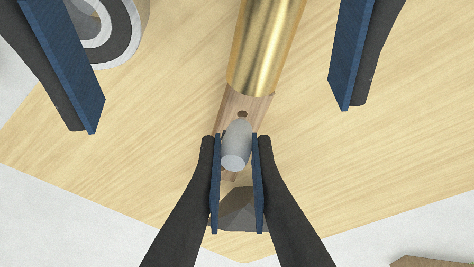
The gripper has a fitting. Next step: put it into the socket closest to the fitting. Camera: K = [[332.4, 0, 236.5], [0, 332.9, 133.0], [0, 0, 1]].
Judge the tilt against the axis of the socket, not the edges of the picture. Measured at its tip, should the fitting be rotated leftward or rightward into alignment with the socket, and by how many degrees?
Leftward, 8°
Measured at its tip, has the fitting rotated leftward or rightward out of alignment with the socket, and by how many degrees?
Rightward, 8°
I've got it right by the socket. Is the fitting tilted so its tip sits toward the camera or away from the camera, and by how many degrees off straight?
Tip away from the camera, 5°
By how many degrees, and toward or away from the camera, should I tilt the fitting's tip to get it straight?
5 degrees, toward the camera.
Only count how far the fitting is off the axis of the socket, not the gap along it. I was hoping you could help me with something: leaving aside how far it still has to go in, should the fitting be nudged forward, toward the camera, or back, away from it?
back
